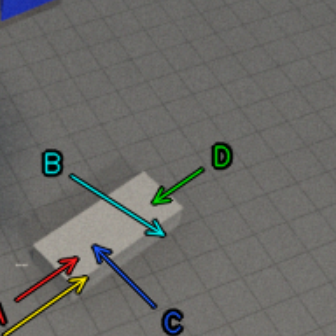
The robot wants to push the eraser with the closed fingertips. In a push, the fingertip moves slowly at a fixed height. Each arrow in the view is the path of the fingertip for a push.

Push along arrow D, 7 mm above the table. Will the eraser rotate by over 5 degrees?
No
